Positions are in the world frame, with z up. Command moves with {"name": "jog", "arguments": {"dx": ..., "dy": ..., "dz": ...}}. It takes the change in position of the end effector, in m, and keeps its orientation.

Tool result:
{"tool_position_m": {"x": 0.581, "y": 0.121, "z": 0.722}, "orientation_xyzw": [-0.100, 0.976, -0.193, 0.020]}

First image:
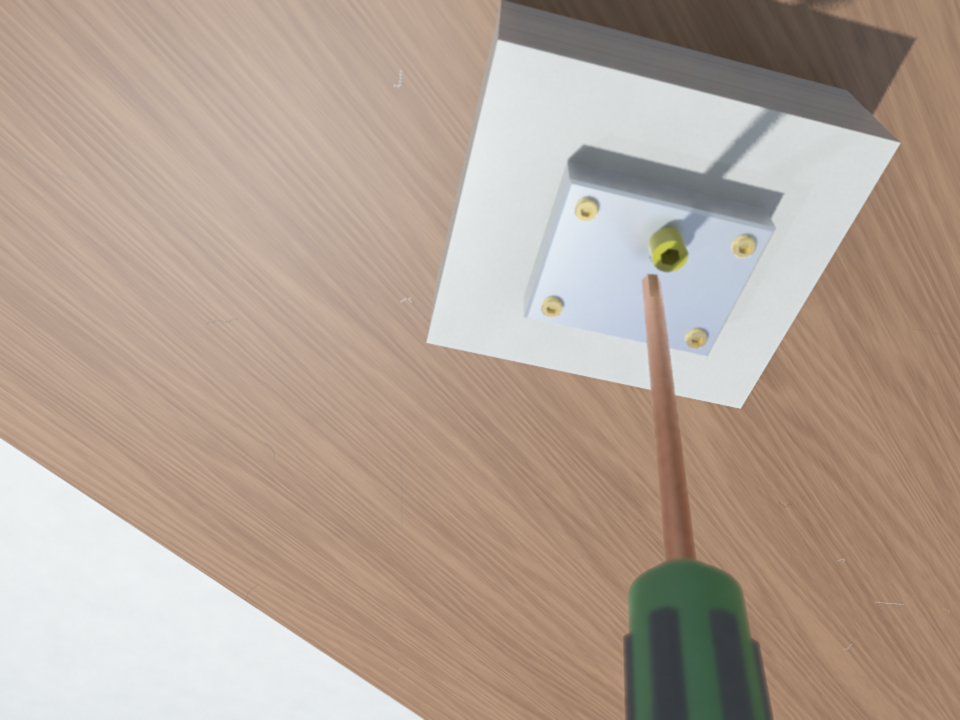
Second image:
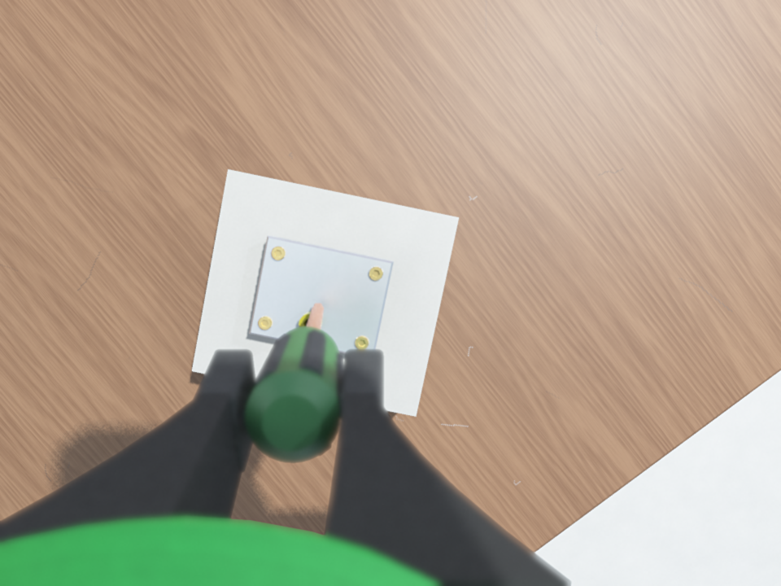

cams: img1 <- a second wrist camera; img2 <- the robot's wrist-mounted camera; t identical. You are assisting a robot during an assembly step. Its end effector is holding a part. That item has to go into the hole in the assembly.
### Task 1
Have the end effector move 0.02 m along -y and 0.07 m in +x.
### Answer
{"name": "jog", "arguments": {"dx": 0.070, "dy": -0.020, "dz": 0.000}}
